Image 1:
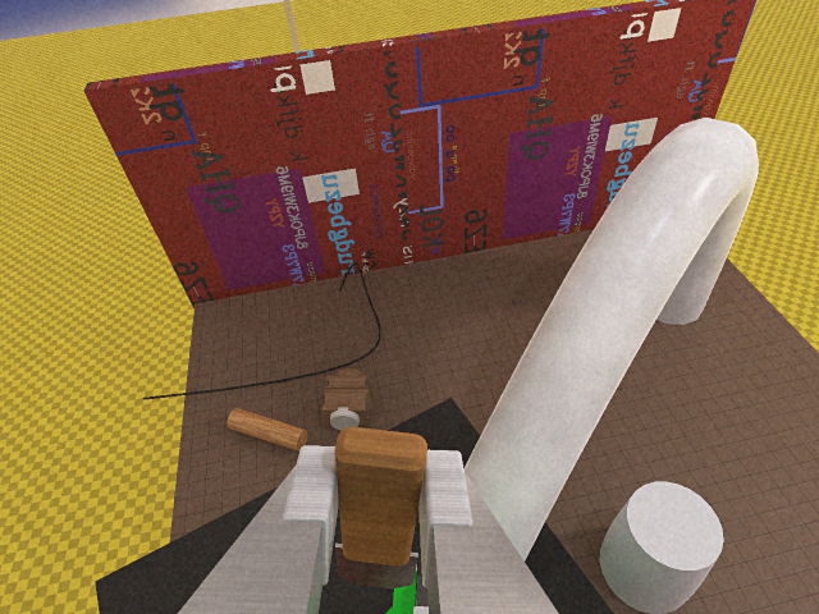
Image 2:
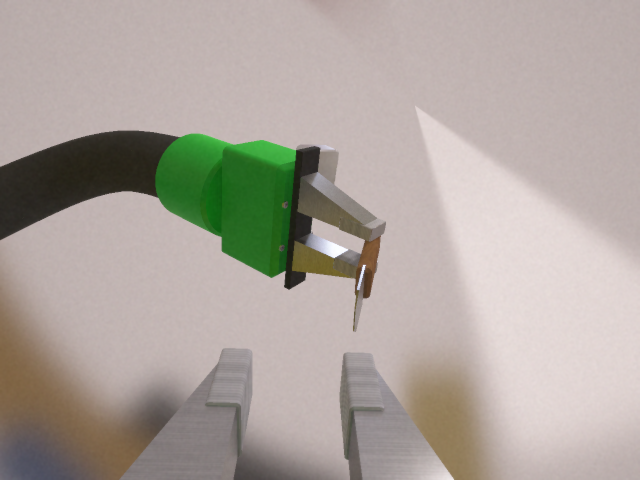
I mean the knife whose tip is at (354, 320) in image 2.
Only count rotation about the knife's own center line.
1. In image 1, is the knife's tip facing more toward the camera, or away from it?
Away
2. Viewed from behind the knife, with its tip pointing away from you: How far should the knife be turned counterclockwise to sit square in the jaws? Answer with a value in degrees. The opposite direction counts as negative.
+5
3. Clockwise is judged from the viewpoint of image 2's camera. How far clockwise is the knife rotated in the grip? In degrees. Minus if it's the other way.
-5
